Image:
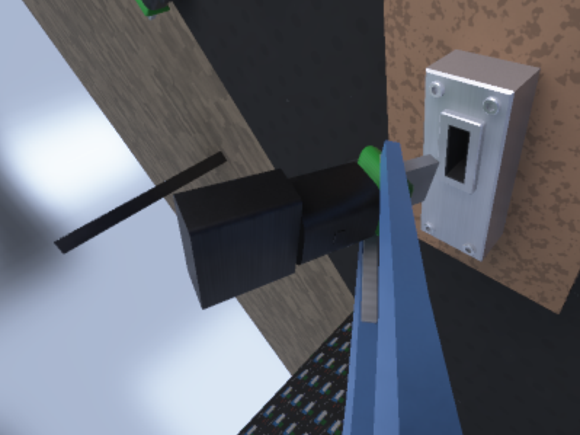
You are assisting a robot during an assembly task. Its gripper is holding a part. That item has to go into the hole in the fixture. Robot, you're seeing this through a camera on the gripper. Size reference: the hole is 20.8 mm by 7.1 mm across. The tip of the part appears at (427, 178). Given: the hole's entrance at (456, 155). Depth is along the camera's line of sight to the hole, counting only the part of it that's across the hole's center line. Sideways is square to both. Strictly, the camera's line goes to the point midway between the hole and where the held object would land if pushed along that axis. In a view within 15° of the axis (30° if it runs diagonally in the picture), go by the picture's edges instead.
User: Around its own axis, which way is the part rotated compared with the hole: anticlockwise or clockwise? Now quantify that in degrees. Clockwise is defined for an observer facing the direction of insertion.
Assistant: clockwise, 11°
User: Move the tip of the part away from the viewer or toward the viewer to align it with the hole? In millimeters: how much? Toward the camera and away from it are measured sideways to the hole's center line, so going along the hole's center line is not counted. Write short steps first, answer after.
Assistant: Tip at (427, 178), hole at (456, 155)
Gap along the axis ≈ 9.8 mm
Pushed straight in, it lands at (443, 164)
Its miss has a component of 15.8 px away from the viewer
Scale that way ≈ 2.05 px/mm
Offset = 15.8 / 2.05 = 7.7 mm
Answer: toward, 7.7 mm
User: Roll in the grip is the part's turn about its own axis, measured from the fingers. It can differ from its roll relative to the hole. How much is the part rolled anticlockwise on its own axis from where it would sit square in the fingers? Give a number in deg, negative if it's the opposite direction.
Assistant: 1
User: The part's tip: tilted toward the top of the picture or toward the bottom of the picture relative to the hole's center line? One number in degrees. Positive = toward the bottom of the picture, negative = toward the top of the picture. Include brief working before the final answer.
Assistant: Tip at (427, 178)
50 mm back along its center line: (294, 221)
If it were straight, that would be at (325, 272)
The difference has a component of 58.6 px toward the top of the picture
At about 3.63 px/mm, that's 58.6 / 3.63 = 16.1 mm
Its tail end leans asin(16.1 / 50) = 19° that way, so its tip points toward the bottom of the picture
Answer: 19
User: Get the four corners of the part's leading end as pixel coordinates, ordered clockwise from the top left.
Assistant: (431, 154), (439, 162), (424, 199), (417, 192)
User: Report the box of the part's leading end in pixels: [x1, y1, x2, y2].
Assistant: [417, 154, 439, 199]
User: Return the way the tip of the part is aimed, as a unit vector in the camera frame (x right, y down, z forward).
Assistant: [0.81, -0.25, 0.53]
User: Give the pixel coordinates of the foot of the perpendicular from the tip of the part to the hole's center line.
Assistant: (441, 169)
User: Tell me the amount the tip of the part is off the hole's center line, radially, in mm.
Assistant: 7.8 mm
